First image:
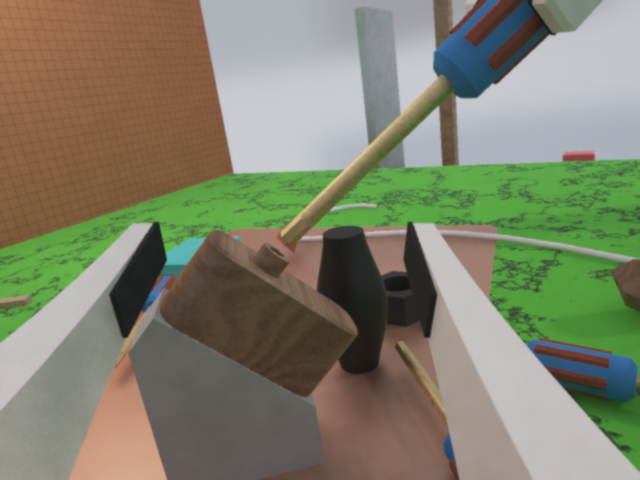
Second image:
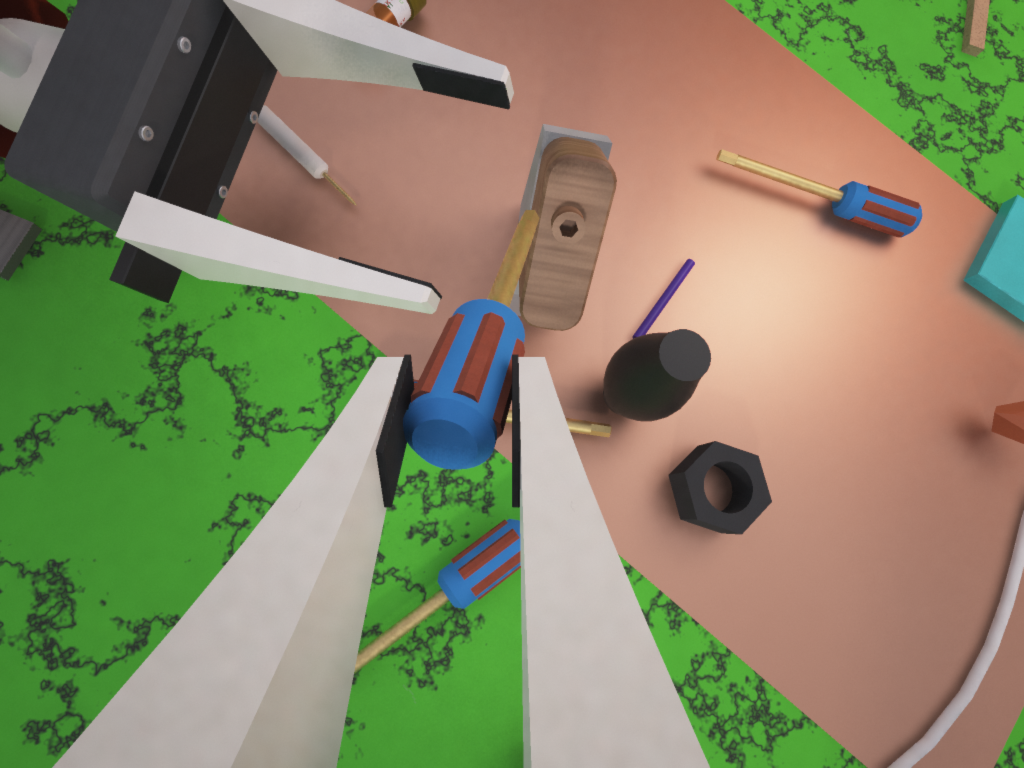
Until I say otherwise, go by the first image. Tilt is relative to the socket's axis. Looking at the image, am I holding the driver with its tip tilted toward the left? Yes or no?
Yes
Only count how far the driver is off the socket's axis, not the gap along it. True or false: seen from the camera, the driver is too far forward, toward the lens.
True
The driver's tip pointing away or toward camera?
away
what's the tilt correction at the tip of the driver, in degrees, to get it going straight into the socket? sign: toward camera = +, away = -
+7°
